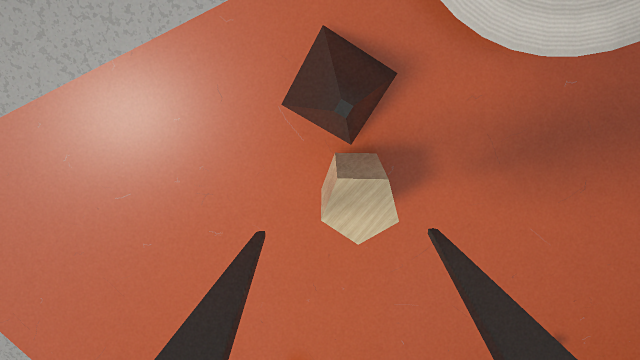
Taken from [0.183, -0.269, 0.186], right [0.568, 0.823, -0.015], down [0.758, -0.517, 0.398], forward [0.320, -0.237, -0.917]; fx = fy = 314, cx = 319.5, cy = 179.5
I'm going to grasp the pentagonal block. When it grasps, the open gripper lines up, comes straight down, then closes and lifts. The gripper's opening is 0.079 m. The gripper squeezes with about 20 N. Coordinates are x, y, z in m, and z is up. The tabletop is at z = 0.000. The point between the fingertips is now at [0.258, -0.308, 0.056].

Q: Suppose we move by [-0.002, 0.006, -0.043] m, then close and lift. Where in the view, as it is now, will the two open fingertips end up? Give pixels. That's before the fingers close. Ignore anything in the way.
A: [283, 187] and [414, 184]

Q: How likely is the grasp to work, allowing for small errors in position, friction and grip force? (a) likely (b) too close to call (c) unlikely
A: a
